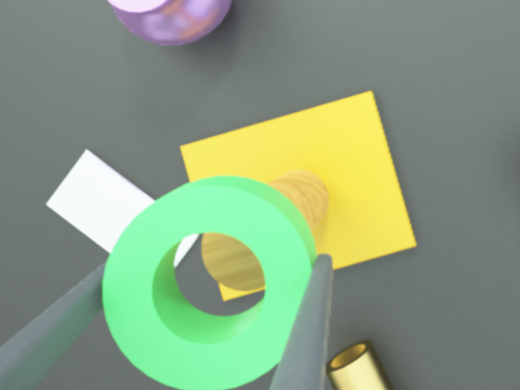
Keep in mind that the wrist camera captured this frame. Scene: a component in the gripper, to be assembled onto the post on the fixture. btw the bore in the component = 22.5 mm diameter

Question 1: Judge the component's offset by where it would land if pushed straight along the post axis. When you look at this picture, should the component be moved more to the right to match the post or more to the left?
right
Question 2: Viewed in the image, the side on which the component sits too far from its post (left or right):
Left
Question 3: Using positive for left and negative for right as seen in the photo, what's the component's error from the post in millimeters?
+0.8 mm
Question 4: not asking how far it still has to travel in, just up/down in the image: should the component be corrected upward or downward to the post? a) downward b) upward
b
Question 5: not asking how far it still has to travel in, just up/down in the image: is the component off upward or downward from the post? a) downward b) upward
a
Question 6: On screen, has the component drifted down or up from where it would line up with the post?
Down
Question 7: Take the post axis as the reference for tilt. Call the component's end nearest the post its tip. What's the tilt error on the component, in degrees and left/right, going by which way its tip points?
6° left
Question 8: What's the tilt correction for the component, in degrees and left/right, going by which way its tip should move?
6° right
